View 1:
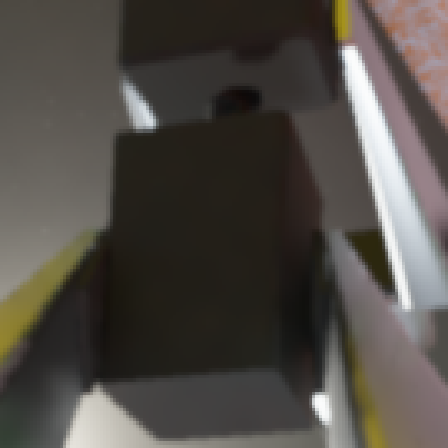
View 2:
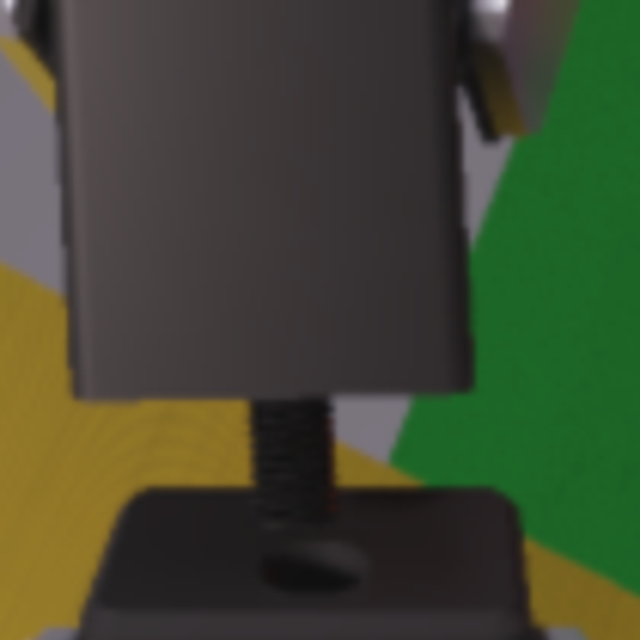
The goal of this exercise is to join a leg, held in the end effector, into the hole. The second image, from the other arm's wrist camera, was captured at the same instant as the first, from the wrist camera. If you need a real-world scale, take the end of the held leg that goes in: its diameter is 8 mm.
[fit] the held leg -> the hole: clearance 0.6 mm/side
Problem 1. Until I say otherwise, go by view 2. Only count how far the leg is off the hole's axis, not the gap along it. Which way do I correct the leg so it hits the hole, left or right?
right

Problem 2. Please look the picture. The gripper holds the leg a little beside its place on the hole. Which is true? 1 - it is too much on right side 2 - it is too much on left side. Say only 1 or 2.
2

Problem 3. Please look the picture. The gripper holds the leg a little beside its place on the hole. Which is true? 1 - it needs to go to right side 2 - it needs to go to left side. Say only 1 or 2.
1

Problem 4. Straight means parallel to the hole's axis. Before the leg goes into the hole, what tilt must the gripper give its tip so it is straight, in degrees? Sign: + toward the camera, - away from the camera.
-6°

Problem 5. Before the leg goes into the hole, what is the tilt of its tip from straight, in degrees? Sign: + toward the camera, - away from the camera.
+6°

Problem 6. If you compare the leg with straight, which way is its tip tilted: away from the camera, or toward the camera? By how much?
Toward the camera, 6 degrees

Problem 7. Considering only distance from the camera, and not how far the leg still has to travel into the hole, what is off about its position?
It is too far from the camera

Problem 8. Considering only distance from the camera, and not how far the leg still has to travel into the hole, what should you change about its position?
Move it closer to the camera
